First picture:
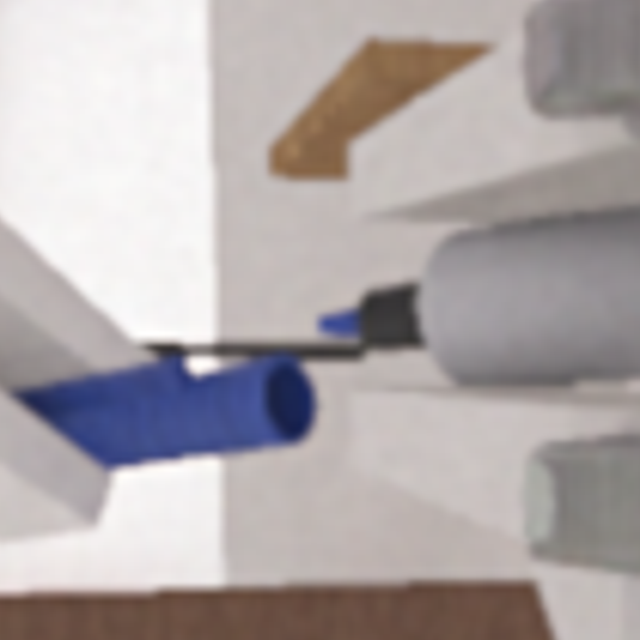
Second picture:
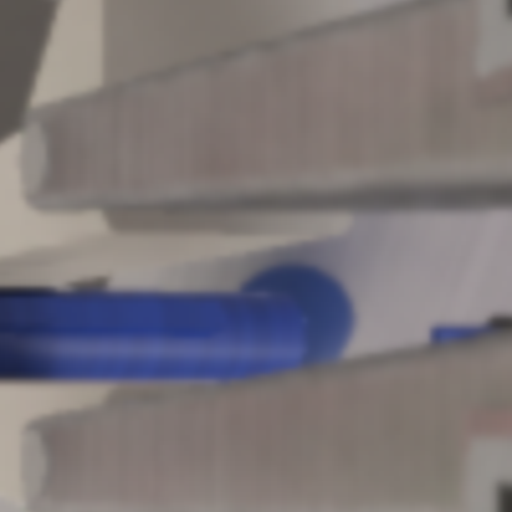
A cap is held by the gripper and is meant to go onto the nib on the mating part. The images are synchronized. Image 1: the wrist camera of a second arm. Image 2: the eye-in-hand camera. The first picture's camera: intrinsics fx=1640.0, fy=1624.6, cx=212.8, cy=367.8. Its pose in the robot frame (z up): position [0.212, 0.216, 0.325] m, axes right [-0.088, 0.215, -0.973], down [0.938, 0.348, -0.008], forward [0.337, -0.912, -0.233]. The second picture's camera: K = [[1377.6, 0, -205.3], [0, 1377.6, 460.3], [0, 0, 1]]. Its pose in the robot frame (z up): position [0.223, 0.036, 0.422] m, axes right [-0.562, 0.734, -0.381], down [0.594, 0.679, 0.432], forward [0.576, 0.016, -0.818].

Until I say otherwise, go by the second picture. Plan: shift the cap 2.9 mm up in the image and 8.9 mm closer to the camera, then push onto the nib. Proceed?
Not yet. Tilt the cap's back end 7 deg up in the image, pivoting on its leading end. Then make that move, and push it straight on.
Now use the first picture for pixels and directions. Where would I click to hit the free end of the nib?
(323, 325)
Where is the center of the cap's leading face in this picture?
(290, 399)
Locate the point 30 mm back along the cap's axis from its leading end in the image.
(90, 435)
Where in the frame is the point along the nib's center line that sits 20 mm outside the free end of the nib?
(182, 340)
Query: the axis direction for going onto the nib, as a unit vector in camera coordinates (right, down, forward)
[0.67, -0.06, -0.74]
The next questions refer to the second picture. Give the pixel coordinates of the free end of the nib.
(435, 333)
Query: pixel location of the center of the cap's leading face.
(281, 339)
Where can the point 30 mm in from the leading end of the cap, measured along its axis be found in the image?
(12, 334)
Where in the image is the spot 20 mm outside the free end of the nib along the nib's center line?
(255, 305)
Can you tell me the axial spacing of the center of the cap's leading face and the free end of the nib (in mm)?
11.5 mm
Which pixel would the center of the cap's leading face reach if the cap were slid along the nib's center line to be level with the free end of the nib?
(377, 353)
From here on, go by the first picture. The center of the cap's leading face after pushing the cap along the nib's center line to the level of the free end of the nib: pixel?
(374, 394)
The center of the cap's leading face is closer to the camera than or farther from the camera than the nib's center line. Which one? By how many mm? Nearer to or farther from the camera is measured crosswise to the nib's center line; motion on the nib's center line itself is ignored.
farther, 6.3 mm
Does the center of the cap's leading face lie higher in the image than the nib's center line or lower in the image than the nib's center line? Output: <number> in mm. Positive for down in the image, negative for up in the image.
7.0
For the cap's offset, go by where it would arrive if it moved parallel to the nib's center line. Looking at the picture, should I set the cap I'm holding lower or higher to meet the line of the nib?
higher
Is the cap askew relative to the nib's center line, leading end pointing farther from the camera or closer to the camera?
farther
